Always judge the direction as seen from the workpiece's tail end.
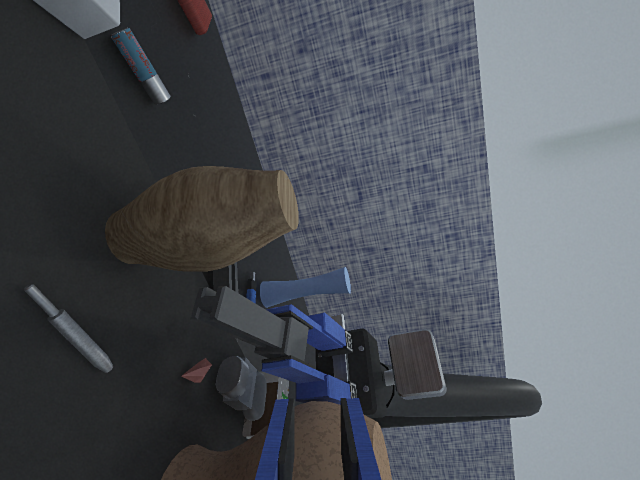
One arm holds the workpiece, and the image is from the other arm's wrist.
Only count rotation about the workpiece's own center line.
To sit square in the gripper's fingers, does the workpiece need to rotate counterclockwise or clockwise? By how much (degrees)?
Clockwise, 10.2°

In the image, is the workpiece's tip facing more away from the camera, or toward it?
Toward
